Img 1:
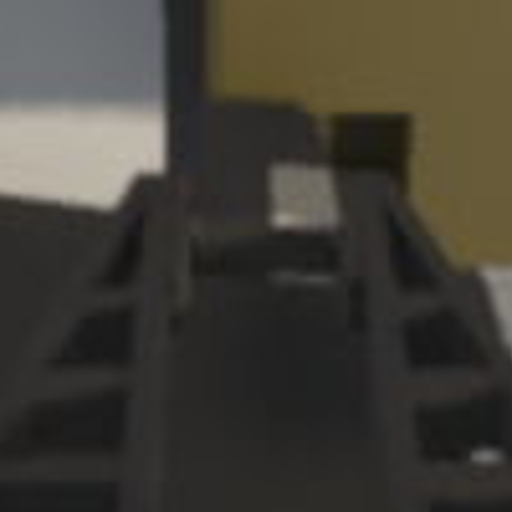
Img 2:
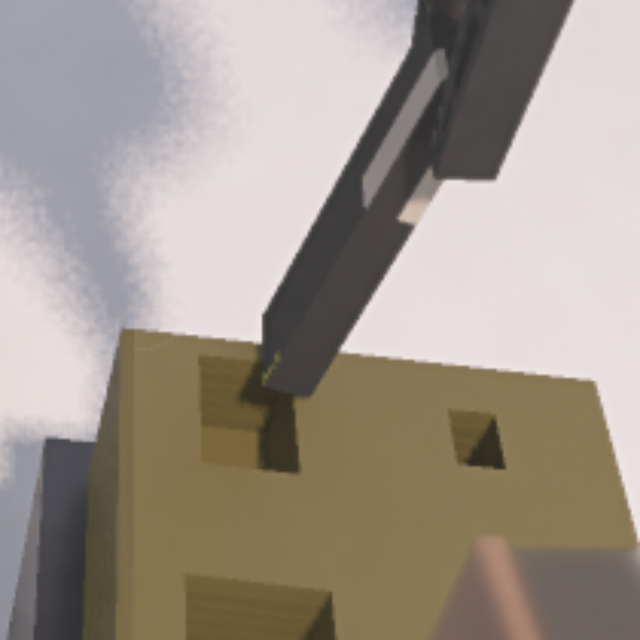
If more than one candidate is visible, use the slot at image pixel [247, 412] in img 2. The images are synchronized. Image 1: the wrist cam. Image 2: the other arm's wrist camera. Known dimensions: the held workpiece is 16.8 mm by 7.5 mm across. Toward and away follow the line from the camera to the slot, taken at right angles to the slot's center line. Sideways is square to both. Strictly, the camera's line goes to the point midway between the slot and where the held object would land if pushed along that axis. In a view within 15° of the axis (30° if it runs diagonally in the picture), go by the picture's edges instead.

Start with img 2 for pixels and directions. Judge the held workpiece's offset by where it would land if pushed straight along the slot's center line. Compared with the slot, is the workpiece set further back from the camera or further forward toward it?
Further back
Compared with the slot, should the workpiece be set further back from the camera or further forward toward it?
Further forward
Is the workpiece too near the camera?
No
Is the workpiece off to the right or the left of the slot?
It's off to the right.
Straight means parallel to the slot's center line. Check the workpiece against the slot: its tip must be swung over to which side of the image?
Right
